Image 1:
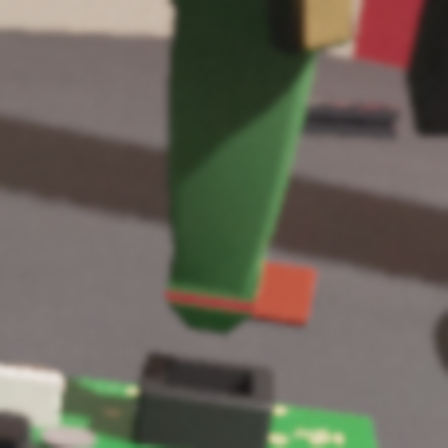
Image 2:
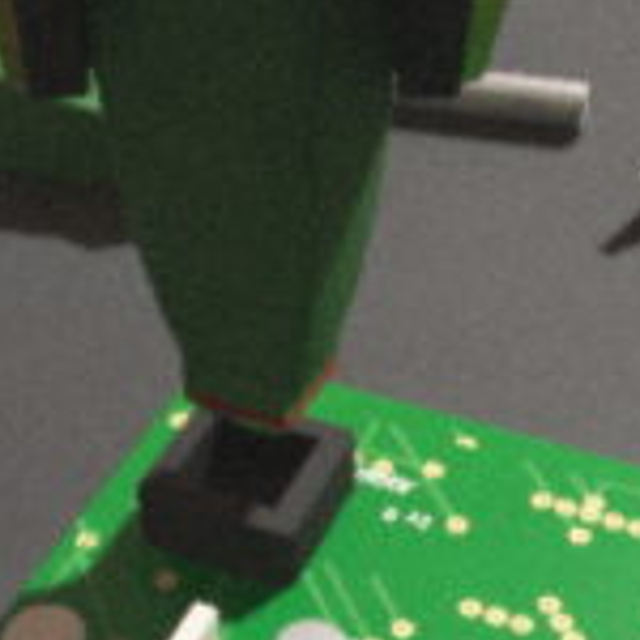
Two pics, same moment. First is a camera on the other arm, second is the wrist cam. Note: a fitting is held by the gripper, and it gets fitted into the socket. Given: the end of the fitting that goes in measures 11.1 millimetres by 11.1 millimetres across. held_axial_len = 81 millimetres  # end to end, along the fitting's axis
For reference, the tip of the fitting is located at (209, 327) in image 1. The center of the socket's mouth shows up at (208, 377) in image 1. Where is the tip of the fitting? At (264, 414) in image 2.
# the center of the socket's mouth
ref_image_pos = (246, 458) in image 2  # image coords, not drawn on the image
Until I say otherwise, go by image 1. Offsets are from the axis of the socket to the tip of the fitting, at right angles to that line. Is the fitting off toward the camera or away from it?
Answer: toward
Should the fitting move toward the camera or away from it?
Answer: away
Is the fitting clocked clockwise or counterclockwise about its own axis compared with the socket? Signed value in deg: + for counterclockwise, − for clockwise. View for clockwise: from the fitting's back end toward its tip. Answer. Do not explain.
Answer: -3
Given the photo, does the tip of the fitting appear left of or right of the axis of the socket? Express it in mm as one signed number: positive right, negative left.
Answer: -0.7
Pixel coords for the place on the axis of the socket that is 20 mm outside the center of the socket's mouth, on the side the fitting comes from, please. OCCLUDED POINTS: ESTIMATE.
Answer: (228, 227)
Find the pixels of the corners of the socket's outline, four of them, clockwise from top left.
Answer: (166, 359), (253, 370), (252, 397), (160, 384)
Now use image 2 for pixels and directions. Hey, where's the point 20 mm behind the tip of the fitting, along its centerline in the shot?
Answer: (256, 247)
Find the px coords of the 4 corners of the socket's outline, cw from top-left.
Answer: (221, 409), (322, 437), (274, 510), (170, 478)
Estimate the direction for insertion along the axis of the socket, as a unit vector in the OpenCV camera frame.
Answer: [0.04, 0.78, 0.62]
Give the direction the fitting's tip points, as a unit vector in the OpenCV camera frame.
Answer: [0.04, 0.78, 0.62]
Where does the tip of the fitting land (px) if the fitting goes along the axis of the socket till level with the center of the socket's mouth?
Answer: (267, 469)
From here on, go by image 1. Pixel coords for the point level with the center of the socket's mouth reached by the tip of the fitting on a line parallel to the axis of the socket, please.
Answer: (202, 382)
